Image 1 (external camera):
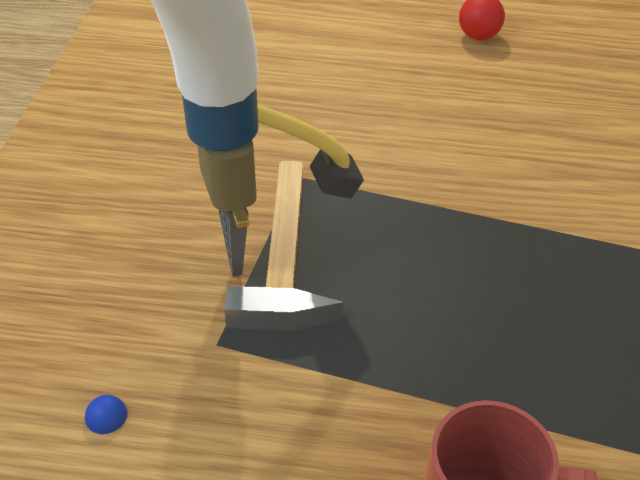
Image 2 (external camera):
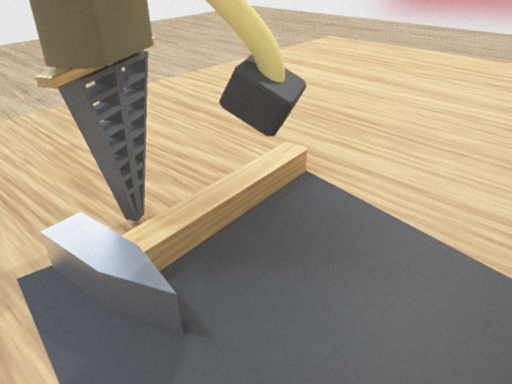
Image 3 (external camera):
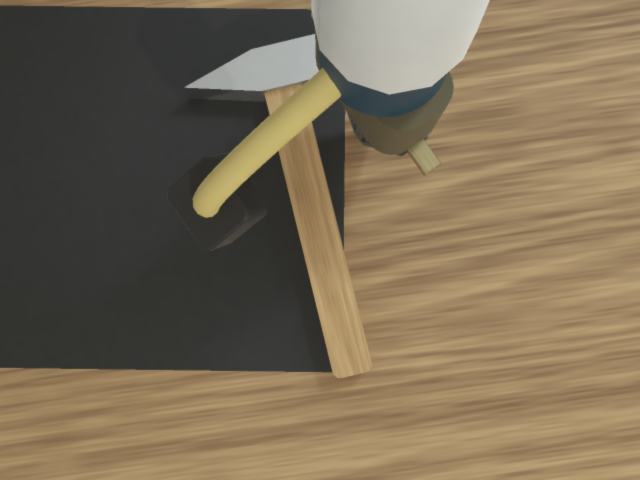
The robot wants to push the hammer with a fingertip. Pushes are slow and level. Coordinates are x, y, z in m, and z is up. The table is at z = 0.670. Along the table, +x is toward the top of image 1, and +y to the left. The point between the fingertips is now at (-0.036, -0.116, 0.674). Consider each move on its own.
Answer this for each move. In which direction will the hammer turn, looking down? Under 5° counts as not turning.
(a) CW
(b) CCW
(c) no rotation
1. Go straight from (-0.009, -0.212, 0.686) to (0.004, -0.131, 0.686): b
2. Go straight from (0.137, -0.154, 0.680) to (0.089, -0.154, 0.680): c
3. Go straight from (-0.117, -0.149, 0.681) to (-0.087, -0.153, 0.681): c
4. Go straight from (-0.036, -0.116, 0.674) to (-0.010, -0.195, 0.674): a
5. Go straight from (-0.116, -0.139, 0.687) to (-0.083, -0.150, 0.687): c
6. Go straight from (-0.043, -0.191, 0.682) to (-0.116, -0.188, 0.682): a
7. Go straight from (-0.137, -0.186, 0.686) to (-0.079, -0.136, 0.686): a
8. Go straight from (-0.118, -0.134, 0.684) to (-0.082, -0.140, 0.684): a
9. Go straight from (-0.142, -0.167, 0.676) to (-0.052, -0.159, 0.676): b
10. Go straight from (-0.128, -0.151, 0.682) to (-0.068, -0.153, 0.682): c
